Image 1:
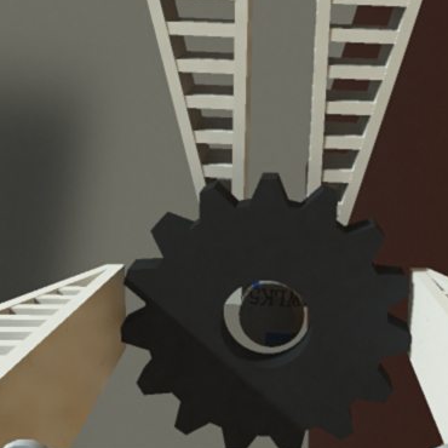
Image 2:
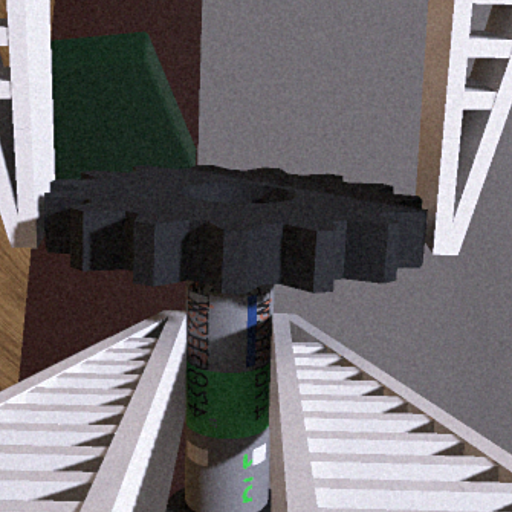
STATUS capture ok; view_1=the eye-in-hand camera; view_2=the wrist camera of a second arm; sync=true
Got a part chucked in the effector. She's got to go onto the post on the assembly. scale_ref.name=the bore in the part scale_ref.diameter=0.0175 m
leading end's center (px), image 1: [267, 311]
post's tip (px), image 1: [271, 318]
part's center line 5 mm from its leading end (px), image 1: [266, 319]
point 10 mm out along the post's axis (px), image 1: [270, 332]
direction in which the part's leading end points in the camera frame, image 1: [0.02, -0.24, 0.97]
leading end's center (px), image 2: [235, 245]
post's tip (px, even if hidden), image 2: [230, 271]
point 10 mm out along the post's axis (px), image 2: [231, 207]
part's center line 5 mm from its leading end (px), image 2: [236, 212]
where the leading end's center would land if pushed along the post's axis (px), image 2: [234, 276]
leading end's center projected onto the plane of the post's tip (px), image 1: [268, 305]
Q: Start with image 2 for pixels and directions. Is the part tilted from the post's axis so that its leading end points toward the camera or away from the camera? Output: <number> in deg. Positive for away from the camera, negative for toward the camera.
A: -3
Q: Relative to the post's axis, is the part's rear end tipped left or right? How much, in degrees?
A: right, 1 deg
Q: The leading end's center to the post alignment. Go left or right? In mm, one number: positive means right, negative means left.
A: -0.7
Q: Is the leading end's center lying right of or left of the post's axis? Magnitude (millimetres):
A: right, 0.7 mm
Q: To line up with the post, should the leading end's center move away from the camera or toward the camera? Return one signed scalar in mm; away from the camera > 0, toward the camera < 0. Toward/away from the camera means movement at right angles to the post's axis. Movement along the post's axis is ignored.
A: 2.7
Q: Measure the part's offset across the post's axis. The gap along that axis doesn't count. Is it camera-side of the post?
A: Yes.
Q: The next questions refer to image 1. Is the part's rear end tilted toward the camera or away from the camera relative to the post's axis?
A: away
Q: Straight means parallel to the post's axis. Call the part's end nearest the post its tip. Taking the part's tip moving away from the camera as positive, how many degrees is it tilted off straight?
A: -3°
